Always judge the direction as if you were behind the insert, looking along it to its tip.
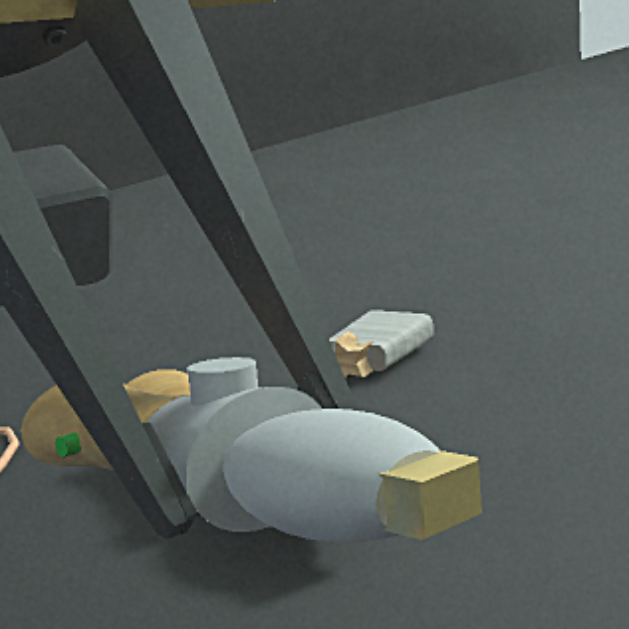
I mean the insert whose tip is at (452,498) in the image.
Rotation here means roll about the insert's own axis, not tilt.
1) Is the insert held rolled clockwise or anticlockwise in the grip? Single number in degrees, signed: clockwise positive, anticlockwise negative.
-4
